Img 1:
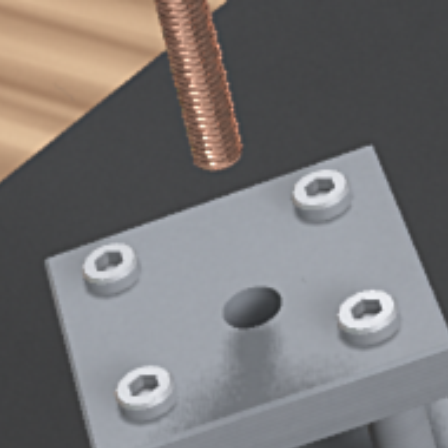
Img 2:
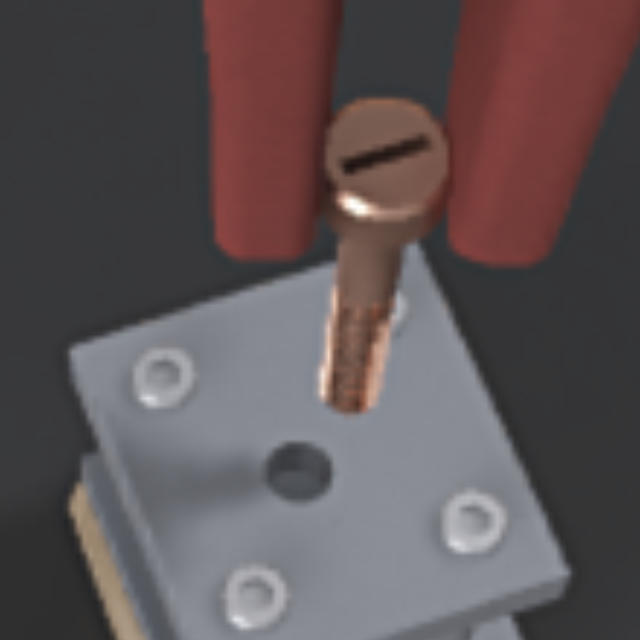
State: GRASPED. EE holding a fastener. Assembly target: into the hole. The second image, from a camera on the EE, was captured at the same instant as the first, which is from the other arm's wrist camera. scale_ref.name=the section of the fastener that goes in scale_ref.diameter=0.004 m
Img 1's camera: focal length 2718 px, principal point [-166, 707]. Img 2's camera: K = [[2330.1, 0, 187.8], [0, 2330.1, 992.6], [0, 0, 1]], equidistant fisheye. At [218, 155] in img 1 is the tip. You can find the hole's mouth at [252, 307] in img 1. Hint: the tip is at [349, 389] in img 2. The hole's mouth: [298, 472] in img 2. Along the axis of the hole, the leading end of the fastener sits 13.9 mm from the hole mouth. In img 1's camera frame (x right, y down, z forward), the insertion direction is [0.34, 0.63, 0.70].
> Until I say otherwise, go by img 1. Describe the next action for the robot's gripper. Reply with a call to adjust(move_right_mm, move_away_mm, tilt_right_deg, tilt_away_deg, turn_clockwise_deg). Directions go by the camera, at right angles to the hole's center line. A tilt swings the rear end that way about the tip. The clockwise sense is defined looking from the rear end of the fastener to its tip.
adjust(-1.1, -2.6, -3, 1, 0)

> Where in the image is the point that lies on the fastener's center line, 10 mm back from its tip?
[194, 54]

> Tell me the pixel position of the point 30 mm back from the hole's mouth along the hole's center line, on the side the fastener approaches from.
[159, 13]

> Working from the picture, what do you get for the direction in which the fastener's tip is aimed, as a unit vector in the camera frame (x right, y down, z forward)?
[0.29, 0.63, 0.72]

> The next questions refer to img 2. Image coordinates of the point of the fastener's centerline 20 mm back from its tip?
[370, 258]

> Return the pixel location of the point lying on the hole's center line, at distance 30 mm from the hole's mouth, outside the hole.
[320, 271]

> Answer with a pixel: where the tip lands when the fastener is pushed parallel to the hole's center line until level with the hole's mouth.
[337, 473]

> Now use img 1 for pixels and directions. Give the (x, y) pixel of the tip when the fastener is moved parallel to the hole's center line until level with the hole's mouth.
[258, 284]
